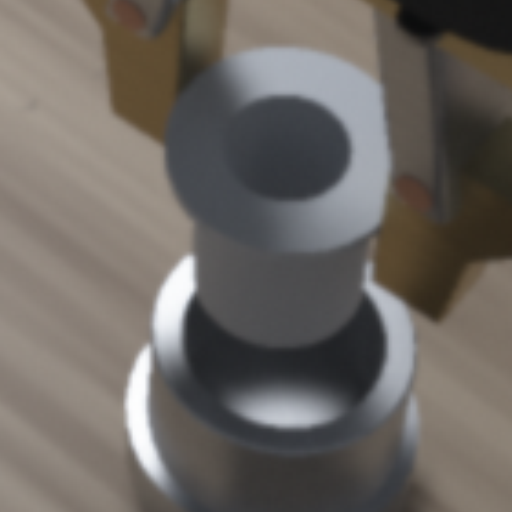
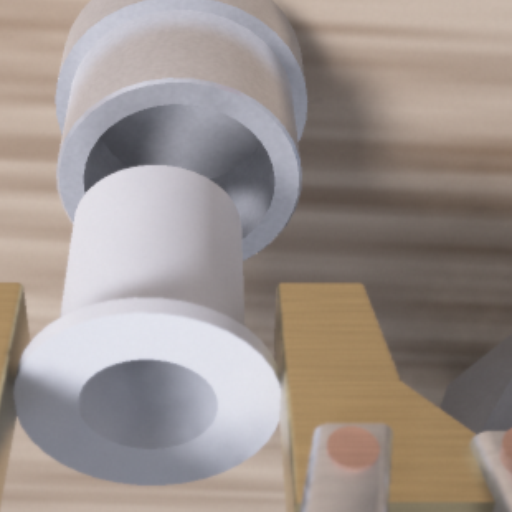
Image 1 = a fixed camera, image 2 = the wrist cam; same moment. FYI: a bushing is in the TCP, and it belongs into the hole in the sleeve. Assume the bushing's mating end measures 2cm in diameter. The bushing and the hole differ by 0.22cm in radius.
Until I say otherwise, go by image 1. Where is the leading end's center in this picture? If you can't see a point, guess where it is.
(278, 272)
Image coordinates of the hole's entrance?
(283, 336)
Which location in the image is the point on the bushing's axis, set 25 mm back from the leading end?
(286, 153)
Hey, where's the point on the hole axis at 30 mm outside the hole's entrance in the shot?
(303, 189)
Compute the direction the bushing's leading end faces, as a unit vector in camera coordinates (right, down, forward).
[0.09, 0.66, 0.75]
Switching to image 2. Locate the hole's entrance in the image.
(179, 184)
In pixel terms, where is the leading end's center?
(157, 229)
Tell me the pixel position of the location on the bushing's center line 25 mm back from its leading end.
(148, 396)
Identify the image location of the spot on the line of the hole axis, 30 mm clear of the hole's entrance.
(173, 355)
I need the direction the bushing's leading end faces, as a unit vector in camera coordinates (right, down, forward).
[0.00, -0.62, 0.78]
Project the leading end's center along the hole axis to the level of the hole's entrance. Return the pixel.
(160, 178)
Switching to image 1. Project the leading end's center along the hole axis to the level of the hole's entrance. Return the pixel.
(271, 319)
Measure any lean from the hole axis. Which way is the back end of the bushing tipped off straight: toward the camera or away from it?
The back end is tipped toward the camera.
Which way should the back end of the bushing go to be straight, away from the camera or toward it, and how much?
Away from the camera, 3 degrees.
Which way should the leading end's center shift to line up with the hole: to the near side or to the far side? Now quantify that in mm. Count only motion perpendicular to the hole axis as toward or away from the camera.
near side, 1.9 mm
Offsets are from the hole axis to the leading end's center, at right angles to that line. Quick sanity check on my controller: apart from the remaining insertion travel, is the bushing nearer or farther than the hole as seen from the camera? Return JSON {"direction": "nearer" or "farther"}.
{"direction": "farther"}
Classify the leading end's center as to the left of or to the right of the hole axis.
left
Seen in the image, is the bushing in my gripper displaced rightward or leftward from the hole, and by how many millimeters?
Leftward, 1.7 mm
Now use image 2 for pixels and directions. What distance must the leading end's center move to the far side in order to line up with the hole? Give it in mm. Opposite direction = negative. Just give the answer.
+0.8
